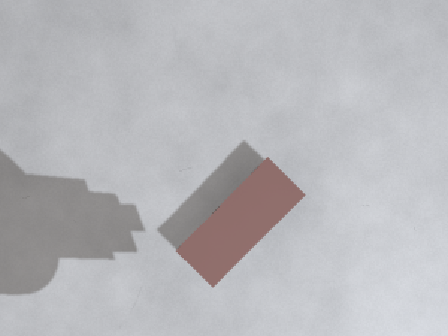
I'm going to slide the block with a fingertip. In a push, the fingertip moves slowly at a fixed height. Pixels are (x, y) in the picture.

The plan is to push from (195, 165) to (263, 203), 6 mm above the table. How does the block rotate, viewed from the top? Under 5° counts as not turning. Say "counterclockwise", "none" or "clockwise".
clockwise
